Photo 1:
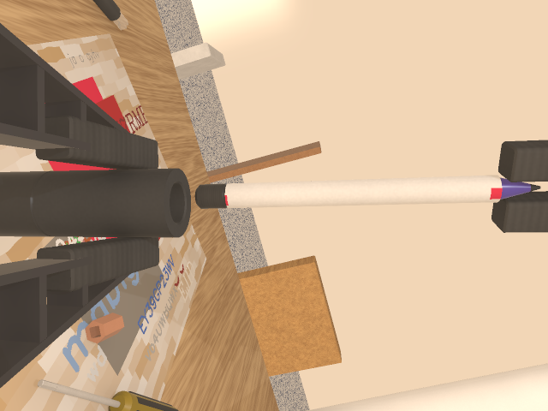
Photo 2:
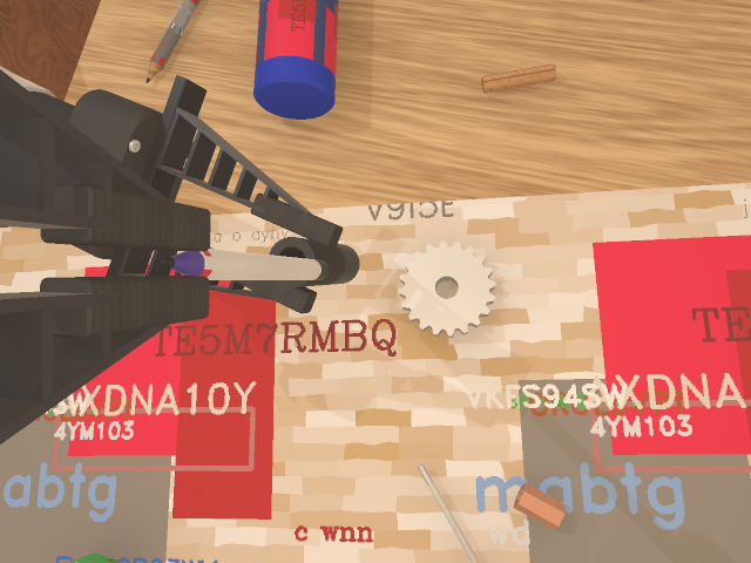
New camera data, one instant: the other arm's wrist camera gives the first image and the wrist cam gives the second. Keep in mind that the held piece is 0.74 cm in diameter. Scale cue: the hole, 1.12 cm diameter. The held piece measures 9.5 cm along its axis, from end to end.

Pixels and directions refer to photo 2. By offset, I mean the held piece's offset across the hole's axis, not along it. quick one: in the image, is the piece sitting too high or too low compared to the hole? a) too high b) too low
b
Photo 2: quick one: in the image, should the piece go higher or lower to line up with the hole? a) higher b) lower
a
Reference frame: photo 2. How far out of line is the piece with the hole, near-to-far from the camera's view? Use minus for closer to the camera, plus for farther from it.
-12.1 mm
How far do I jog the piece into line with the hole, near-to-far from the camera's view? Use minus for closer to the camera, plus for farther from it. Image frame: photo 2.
+12.1 mm
